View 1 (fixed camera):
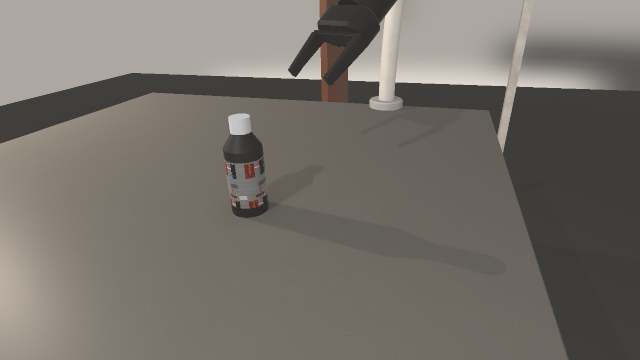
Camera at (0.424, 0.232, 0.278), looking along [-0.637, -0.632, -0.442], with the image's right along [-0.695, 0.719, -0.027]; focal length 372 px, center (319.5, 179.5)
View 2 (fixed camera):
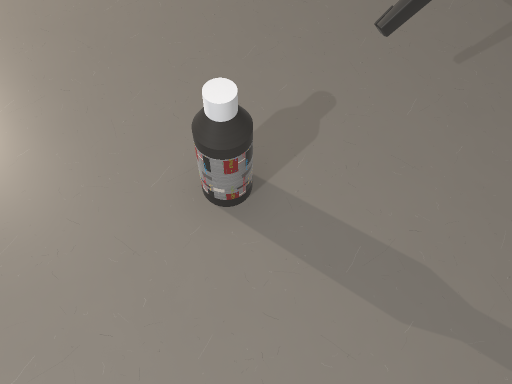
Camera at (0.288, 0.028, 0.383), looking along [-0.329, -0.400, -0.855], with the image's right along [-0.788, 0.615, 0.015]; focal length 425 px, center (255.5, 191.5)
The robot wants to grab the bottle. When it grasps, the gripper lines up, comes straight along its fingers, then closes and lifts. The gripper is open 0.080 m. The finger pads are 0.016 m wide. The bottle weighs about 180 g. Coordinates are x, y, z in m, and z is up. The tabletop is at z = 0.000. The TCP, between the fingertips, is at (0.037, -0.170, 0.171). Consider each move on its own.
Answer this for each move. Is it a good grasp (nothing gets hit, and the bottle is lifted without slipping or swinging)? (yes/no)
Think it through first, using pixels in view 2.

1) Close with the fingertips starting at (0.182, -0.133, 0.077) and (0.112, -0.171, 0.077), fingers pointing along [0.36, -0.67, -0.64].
Open fingertips: (232, 185) and (268, 119)
Their height above the table: 0.077 m
Way in: clear.
The fingers overlap it by 0.005 m from their tips.
They meet a corner or a slope.
That's too steep for friction to hold.
Answer: no

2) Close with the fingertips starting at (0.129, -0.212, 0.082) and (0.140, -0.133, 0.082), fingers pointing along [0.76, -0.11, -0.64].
Open fingertips: (227, 98) and (270, 157)
Their height above the table: 0.082 m
Way in: clear.
The fingers overlap it by 0.008 m from their tips.
They meet a corner or a slope.
That's too steep for friction to hold.
Answer: no
